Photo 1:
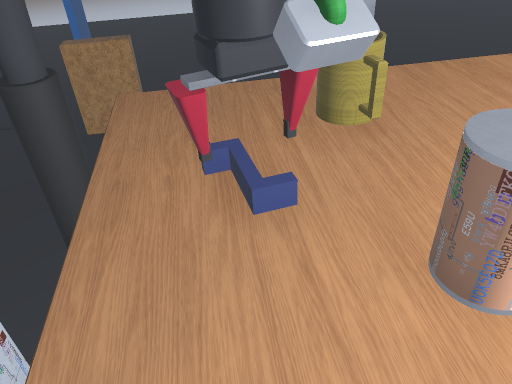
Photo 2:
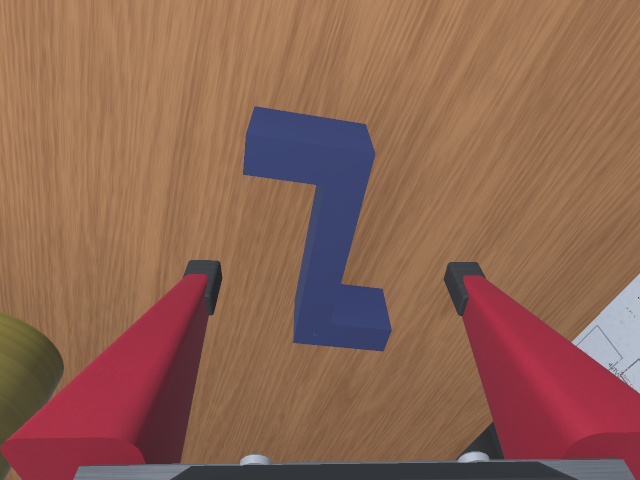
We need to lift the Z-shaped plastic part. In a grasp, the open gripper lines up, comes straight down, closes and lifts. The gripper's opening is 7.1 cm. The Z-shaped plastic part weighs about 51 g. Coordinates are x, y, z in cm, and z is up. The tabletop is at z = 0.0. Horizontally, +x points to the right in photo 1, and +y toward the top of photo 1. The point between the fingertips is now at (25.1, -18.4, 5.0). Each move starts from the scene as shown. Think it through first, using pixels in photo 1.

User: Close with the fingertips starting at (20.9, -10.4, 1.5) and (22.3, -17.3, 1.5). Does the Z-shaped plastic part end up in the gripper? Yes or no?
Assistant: Open fingertips: (214, 140) and (223, 175)
Their height above the table: 1.5 cm
Way in: clear.
The fingers overlap it by 1.2 cm from their tips.
Width at the pads: 1.4 cm
Once gripped, the pads press on it about 5° from head-on.
Weight: about 51 g
Center of mass: (245, 173), 4.3 cm horizontally from the middle of where it's gripped
The pads can hold that.
Answer: Yes

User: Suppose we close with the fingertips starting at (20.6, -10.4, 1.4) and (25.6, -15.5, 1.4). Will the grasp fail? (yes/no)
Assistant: Open fingertips: (211, 141) and (257, 164)
Their height above the table: 1.4 cm
Way in: clear.
The fingers overlap it by 1.3 cm from their tips.
They meet a corner or a slope.
That's too steep for friction to hold.
Answer: yes

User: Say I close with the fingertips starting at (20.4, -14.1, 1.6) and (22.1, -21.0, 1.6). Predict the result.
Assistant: Open fingertips: (206, 157) and (218, 197)
Their height above the table: 1.6 cm
Way in: a finger hits the Z-shaped plastic part at (201, 148).
Answer: A finger hits the Z-shaped plastic part on the way in.

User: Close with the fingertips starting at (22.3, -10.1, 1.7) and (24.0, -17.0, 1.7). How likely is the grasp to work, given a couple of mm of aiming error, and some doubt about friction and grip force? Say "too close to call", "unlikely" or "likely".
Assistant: Open fingertips: (227, 136) and (240, 170)
Their height above the table: 1.7 cm
Way in: a finger hits the Z-shaped plastic part at (245, 165).
Answer: unlikely

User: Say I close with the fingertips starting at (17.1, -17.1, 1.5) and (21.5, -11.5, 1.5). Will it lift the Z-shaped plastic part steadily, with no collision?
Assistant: Open fingertips: (169, 176) and (219, 145)
Their height above the table: 1.5 cm
Way in: clear.
The fingers overlap it by 1.2 cm from their tips.
They only catch its edge, so the first finger pushes it aside.
Answer: No
